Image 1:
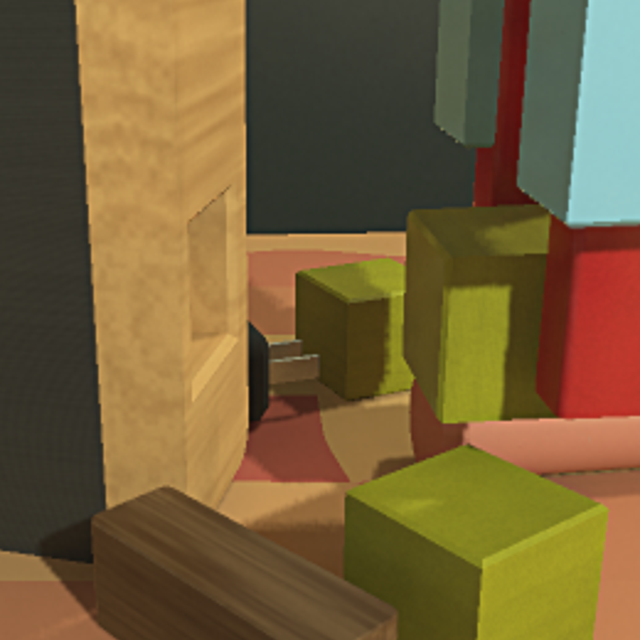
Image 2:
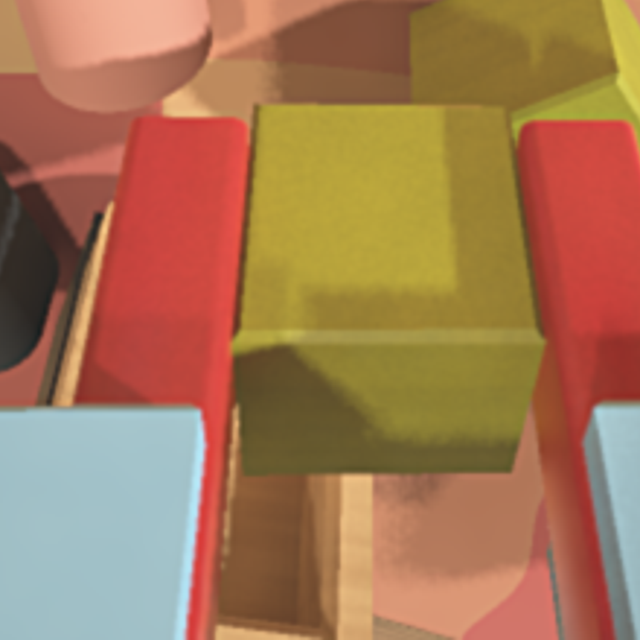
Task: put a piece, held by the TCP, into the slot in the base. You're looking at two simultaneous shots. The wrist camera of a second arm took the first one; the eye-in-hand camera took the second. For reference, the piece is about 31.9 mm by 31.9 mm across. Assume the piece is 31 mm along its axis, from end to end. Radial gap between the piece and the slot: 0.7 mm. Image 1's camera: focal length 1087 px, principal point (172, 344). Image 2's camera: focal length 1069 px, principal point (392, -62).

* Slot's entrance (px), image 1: (215, 286)
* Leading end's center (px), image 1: (421, 312)
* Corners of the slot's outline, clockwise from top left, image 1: (190, 229), (234, 191), (236, 334), (195, 389)
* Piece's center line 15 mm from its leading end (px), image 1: (499, 308)
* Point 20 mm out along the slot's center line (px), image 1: (309, 292)
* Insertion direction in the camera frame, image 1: [-0.95, -0.08, 0.29]
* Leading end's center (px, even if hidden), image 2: (375, 352)
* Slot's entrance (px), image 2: (225, 486)
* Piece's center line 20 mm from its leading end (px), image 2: (381, 263)
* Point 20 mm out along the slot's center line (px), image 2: (264, 424)
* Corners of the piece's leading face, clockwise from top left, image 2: (266, 253), (479, 253), (502, 468), (251, 471)
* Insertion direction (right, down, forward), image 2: [-0.36, 0.73, 0.58]
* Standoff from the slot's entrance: 43 mm
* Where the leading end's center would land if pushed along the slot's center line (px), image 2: (276, 495)
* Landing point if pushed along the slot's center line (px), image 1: (205, 297)
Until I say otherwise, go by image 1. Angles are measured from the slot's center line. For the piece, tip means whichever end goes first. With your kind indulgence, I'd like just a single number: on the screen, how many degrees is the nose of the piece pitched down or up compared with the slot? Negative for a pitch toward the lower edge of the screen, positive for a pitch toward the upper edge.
-6°
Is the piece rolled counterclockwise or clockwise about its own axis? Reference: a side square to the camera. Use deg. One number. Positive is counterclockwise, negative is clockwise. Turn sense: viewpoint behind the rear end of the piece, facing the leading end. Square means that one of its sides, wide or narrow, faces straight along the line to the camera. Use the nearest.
21
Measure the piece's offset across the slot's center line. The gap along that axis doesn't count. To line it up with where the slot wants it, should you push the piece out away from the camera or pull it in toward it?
Push out
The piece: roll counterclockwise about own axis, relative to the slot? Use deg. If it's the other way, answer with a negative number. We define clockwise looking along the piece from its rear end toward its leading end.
1
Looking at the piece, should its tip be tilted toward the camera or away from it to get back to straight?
away
